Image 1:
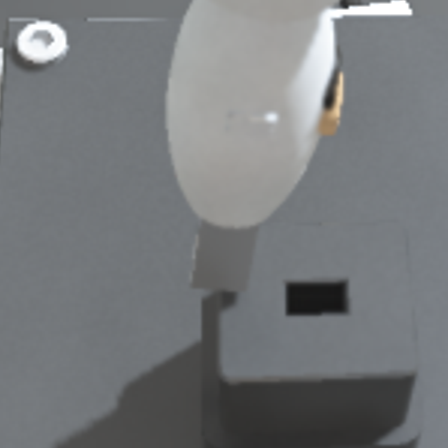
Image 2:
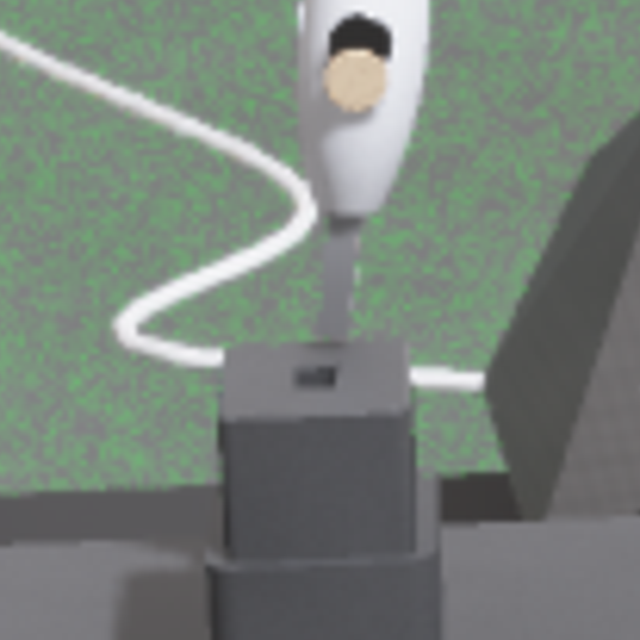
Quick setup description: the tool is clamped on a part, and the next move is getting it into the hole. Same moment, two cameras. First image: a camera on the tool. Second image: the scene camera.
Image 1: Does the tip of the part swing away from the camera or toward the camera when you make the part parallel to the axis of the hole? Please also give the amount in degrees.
9 deg away
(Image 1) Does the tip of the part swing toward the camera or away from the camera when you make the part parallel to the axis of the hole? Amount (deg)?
9 deg away
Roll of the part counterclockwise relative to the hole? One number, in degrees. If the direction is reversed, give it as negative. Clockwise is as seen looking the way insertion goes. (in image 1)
-3
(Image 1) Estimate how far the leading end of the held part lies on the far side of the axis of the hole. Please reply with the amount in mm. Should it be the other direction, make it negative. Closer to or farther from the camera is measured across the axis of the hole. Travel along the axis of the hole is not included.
1.3
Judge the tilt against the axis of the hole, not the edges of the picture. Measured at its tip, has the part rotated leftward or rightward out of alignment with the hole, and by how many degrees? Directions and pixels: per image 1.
Leftward, 6°
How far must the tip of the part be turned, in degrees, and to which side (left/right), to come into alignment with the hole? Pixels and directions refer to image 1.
6 degrees, right
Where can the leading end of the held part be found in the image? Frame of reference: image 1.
(219, 278)
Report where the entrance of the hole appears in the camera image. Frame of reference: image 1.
(316, 297)
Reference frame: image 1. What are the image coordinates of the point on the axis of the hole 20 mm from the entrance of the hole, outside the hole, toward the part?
(324, 207)
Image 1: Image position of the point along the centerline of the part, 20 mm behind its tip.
(238, 160)
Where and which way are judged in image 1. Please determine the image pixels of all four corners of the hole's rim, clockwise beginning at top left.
(284, 282), (345, 280), (347, 312), (286, 314)
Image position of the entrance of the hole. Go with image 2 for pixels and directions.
(314, 376)
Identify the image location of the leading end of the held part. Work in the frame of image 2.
(334, 325)
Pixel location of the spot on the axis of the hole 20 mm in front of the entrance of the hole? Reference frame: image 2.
(302, 179)
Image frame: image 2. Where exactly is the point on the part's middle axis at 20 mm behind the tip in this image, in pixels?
(353, 139)
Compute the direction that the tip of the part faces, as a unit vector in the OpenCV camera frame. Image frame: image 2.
[-0.08, 0.87, 0.49]
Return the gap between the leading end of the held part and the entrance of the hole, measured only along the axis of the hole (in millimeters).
1.5
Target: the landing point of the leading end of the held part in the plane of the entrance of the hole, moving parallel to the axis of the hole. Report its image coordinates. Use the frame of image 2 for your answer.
(334, 340)
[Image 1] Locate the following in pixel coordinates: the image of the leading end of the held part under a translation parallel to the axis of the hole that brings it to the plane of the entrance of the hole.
(219, 284)
